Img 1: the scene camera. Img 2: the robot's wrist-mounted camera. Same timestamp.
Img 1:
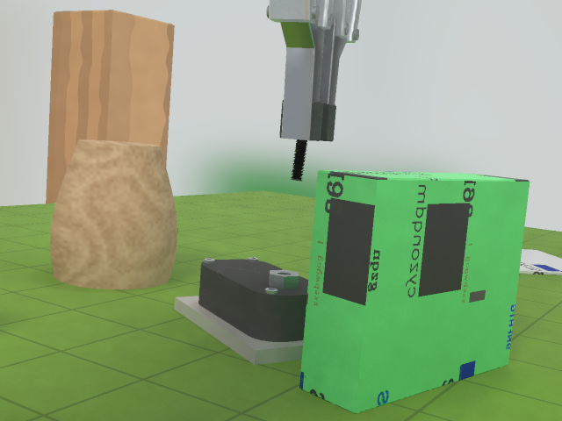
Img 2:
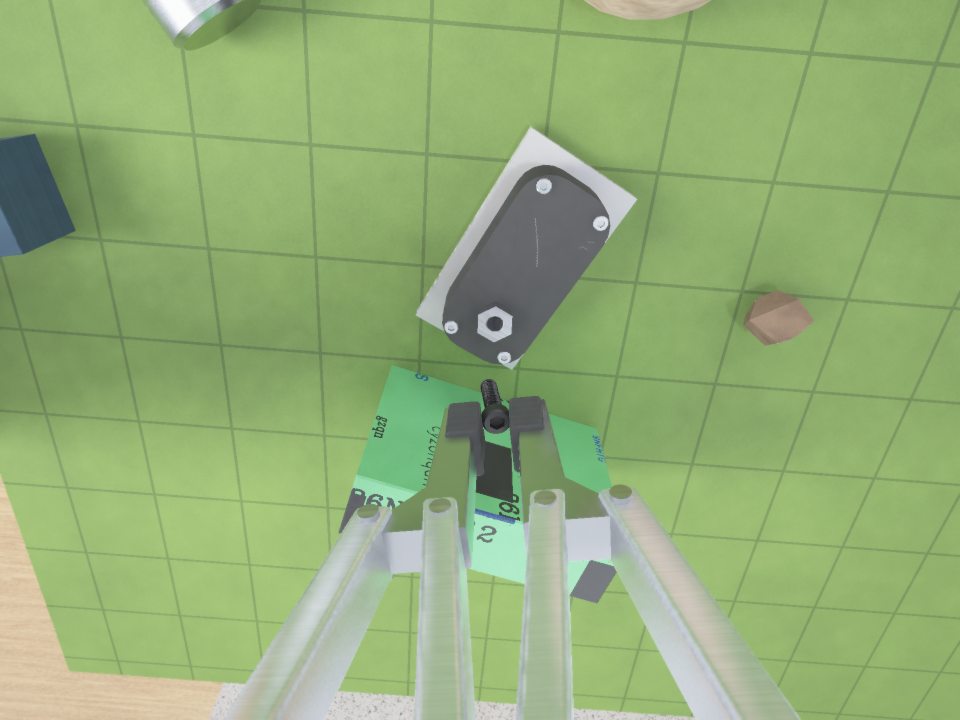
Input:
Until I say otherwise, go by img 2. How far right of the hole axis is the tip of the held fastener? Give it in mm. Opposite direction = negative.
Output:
-2
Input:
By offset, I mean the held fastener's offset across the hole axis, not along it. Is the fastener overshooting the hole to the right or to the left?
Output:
left
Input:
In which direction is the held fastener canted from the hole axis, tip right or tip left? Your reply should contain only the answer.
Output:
left
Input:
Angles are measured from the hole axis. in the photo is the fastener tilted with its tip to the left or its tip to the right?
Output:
left
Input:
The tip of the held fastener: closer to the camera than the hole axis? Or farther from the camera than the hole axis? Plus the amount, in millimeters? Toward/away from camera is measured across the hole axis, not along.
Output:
farther, 3 mm
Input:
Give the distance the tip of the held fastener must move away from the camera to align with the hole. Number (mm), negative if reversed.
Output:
-3
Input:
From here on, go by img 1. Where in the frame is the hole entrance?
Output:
(284, 273)
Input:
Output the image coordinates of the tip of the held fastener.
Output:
(296, 180)
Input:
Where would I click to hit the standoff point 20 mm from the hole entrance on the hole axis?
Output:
(288, 224)
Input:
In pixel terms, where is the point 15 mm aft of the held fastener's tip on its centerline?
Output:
(301, 142)
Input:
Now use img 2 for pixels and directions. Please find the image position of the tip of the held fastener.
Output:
(488, 385)
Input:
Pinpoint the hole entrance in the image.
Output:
(494, 324)
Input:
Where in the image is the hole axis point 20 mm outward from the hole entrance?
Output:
(494, 349)
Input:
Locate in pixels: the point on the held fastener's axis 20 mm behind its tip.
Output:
(497, 422)
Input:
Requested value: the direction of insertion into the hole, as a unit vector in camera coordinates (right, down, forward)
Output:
[0.03, -0.46, 0.89]
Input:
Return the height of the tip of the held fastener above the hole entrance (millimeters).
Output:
38 mm
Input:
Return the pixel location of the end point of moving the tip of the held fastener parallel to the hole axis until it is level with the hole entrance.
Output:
(489, 332)
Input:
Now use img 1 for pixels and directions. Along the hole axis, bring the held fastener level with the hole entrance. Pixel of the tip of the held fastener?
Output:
(288, 274)
